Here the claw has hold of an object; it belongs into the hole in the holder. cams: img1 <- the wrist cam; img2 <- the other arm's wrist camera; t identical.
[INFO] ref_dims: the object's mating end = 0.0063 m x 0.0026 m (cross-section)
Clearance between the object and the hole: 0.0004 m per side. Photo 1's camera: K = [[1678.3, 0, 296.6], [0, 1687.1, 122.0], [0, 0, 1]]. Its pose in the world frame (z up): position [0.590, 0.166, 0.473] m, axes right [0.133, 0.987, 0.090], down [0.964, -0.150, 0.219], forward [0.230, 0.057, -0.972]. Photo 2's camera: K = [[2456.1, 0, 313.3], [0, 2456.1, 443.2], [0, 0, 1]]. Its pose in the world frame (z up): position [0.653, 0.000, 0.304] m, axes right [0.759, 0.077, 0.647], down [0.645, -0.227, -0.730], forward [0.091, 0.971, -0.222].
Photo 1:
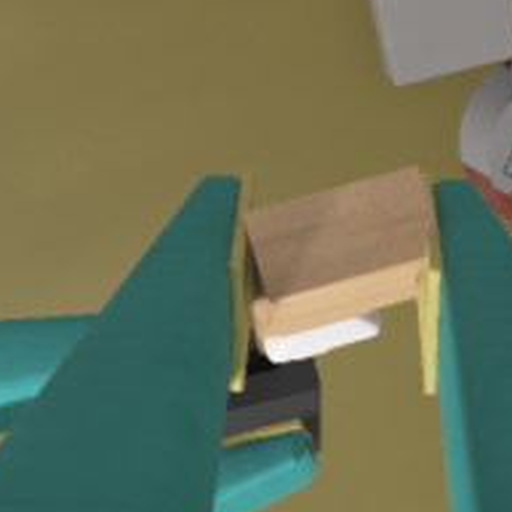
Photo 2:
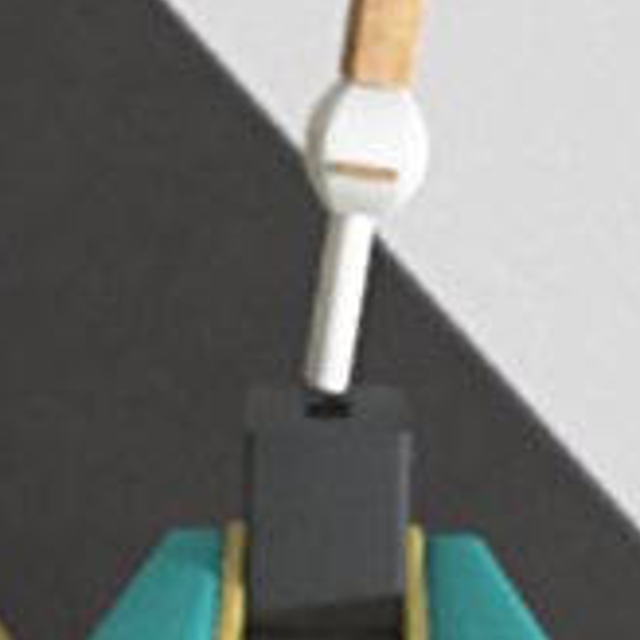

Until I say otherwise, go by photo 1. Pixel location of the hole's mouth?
(255, 360)
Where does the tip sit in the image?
(308, 346)
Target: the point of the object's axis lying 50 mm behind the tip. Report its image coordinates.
(339, 246)
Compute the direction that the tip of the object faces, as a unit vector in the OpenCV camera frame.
[-0.06, 0.33, 0.94]
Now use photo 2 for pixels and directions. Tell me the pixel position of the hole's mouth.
(327, 408)
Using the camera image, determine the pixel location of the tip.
(324, 381)
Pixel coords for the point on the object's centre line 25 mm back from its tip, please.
(379, 41)
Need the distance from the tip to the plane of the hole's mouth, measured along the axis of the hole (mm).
0.4 mm
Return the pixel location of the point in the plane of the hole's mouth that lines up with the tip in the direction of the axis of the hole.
(324, 386)
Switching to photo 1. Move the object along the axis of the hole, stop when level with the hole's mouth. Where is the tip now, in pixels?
(308, 347)
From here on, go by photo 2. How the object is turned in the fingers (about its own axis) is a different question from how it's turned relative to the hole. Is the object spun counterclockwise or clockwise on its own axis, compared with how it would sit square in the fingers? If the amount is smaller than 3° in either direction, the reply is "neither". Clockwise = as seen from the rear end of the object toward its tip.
Counterclockwise
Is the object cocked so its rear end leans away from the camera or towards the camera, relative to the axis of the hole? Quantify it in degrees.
Away, 2.4°
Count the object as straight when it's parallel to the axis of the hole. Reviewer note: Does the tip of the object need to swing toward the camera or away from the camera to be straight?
The tip needs to swing 2.4° away from the camera.
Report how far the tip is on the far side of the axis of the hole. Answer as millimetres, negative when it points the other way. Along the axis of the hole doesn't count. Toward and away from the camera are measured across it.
7.2
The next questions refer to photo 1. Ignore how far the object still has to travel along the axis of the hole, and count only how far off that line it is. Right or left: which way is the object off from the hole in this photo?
It's off to the right.
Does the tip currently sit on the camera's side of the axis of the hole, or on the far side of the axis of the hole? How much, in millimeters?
Far side, 1.3 mm
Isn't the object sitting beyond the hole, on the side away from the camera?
Yes
